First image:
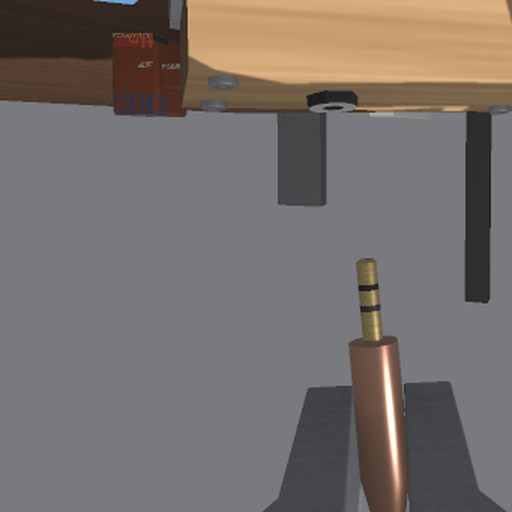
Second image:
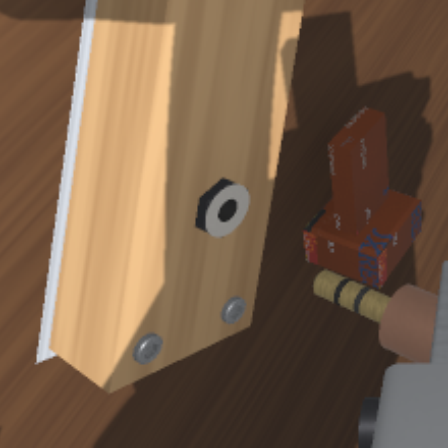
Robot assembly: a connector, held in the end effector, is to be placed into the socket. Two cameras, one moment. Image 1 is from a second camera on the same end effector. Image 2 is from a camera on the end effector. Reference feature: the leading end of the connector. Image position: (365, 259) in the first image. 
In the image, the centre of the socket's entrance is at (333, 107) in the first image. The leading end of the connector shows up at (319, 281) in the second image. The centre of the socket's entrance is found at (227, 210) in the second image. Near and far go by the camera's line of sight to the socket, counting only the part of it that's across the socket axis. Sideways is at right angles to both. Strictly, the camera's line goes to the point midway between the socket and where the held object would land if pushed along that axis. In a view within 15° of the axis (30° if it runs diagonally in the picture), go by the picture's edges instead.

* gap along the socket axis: 28.2 mm
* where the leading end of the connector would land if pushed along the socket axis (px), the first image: (357, 98)
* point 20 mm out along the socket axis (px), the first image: (338, 214)

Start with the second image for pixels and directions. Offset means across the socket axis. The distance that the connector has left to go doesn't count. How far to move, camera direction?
8.0 mm away from the camera.

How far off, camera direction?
8.0 mm too close to the camera.
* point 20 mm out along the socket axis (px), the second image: (315, 255)
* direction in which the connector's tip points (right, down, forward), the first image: [-0.09, -0.99, 0.06]
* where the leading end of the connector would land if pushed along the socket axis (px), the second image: (188, 210)

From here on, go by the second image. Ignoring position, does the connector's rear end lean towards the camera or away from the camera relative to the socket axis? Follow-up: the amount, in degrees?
0°

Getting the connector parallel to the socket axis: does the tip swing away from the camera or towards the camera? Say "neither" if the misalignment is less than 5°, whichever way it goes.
neither
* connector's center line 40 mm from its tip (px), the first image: (387, 497)

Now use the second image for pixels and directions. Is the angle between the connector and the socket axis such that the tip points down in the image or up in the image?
down
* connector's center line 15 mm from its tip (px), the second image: (404, 318)

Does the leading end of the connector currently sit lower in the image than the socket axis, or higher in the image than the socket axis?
lower

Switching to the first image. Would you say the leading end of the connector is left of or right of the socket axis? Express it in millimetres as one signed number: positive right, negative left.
+4.5
